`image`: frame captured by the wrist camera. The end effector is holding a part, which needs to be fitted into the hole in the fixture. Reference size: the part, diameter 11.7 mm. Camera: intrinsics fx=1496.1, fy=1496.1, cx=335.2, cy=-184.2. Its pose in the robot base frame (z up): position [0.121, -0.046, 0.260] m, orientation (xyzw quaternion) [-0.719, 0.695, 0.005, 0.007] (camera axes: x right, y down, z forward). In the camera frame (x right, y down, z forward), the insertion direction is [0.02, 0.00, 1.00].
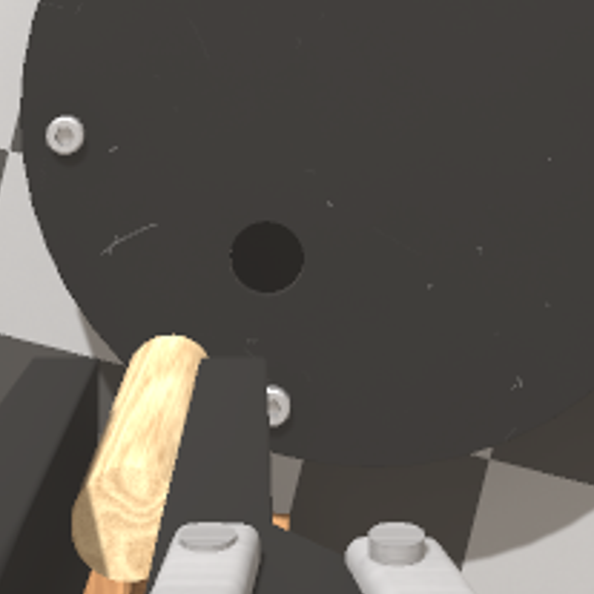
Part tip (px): (170, 379)
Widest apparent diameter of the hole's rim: 75 px
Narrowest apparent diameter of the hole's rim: 74 px
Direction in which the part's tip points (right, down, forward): [-0.01, 0.05, 1.00]
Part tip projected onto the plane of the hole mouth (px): (204, 278)
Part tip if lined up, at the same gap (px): (245, 355)
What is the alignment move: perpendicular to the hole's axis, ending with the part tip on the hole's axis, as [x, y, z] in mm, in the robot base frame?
[3.6, -9.9, 0.0]
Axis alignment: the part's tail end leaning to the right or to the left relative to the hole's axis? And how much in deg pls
Right, 1.0°
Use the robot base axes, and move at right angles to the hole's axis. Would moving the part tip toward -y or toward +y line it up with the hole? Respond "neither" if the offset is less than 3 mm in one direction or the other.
-y
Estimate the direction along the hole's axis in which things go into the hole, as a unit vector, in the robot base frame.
[0.00, 0.00, -1.00]
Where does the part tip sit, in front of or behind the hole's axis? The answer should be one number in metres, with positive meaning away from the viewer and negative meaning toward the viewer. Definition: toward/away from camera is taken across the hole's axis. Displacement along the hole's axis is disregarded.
0.0059
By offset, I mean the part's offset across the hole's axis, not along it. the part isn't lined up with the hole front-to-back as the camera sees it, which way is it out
back, away from the camera
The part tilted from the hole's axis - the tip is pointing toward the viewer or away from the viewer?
Away
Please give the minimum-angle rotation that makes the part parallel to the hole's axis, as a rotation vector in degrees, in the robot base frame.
[-2, -2, 0]
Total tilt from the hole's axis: 2.9°
